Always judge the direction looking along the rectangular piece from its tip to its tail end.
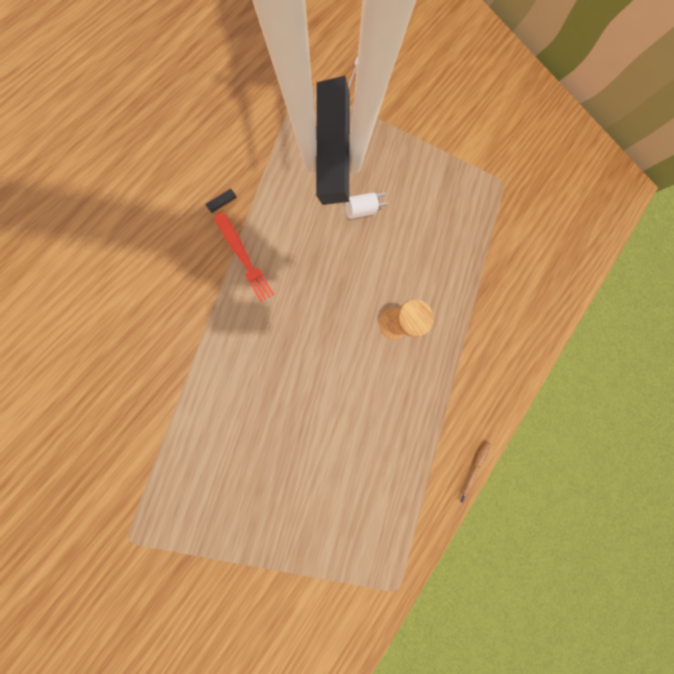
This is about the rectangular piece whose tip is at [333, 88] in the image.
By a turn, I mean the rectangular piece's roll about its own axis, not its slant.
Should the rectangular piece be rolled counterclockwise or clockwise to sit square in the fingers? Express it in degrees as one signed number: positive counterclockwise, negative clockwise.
15
